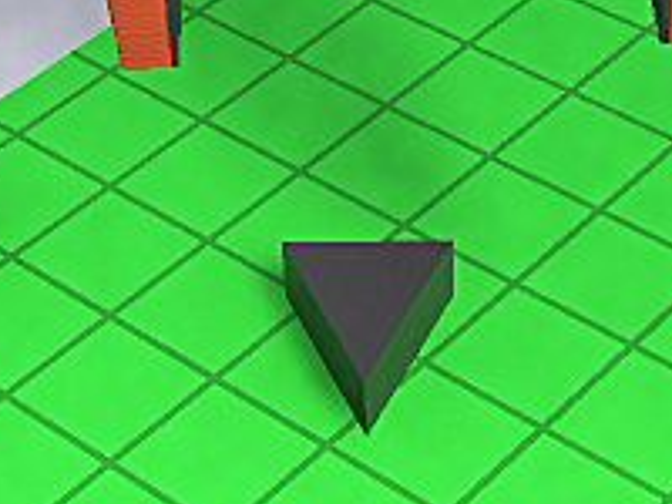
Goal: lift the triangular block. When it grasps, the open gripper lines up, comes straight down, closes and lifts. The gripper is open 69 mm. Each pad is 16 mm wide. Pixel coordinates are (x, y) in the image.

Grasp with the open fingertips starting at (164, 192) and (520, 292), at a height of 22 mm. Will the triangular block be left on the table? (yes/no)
yes
